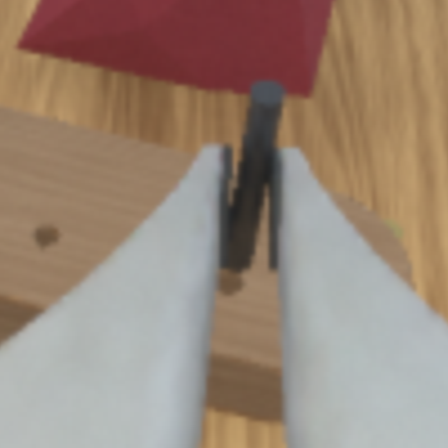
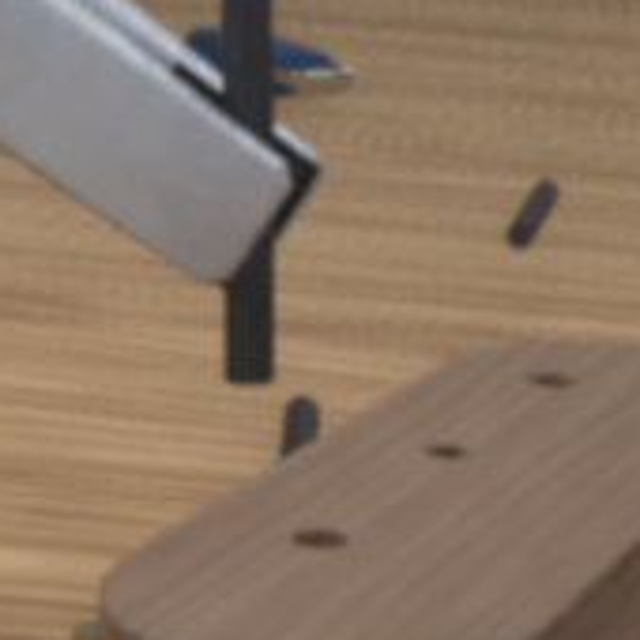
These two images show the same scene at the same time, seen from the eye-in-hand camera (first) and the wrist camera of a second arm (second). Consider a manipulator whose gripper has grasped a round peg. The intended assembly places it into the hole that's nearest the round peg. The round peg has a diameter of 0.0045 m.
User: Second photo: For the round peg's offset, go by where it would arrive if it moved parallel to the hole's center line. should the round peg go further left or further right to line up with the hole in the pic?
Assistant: further right

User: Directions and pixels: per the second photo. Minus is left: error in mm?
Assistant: -6.6 mm

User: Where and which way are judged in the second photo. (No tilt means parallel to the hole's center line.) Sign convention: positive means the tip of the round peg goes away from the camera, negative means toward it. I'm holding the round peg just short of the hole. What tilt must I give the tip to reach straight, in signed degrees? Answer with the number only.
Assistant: 2

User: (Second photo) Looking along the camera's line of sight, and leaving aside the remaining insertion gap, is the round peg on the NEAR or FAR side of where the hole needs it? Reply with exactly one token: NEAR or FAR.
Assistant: FAR
